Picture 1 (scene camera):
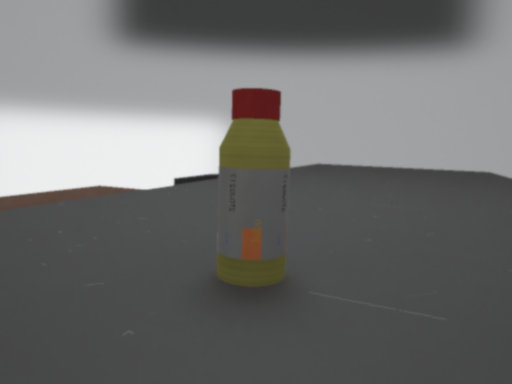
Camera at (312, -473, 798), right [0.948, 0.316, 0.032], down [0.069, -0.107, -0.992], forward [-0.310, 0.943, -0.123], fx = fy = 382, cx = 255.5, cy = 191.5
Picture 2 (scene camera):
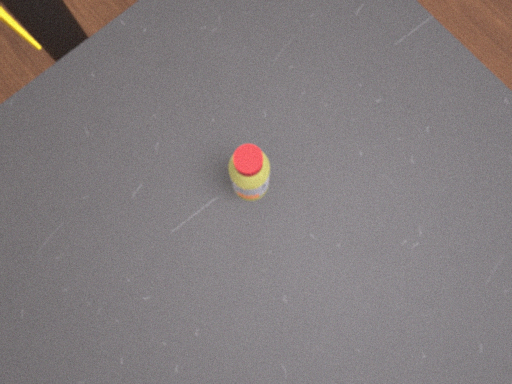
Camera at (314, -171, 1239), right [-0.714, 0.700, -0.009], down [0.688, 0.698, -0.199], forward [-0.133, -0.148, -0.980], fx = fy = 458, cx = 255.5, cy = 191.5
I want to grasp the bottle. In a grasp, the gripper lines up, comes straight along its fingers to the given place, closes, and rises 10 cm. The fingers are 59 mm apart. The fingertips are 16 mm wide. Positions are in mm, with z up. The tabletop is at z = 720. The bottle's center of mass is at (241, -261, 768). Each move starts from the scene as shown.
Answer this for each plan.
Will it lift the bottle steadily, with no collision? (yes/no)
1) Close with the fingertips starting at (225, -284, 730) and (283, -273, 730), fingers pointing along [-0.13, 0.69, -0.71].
no
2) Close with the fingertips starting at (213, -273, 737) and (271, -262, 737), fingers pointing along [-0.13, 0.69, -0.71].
yes
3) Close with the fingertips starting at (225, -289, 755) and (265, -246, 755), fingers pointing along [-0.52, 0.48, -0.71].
yes
